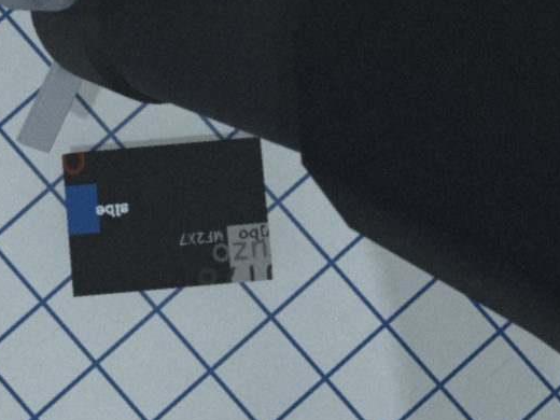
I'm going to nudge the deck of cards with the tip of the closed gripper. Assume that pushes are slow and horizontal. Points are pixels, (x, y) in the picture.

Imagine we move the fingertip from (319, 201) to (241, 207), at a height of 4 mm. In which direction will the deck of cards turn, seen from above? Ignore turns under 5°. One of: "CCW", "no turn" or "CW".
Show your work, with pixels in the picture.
In the picture, it goes mostly left.
The center of mass is at (167, 213).
The push's line passes through the center of mass.
Pushing left, through the center of mass, slides it with almost no turn.
Answer: no turn
